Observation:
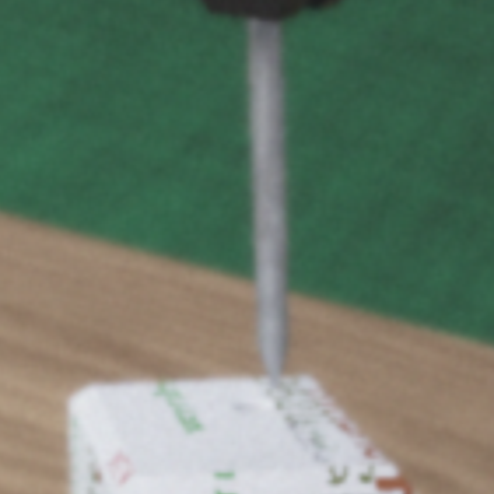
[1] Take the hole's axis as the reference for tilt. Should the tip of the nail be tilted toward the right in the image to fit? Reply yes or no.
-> no
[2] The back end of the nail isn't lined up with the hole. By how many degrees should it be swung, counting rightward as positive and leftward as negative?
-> +4.0°
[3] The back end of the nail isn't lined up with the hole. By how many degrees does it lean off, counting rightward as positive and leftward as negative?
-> -4.0°
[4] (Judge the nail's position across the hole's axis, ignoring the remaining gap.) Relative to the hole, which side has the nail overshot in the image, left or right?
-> Right
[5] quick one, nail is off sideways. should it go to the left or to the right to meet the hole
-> to the left
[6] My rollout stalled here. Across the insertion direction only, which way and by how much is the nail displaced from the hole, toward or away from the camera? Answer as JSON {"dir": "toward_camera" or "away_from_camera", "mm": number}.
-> {"dir": "toward_camera", "mm": 1.5}
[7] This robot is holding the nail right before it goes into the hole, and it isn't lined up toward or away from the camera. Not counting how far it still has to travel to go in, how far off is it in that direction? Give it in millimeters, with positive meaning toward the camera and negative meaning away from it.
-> +1.5 mm
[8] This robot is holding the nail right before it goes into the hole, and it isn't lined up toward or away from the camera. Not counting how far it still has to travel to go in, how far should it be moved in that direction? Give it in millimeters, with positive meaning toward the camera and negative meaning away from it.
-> -1.5 mm
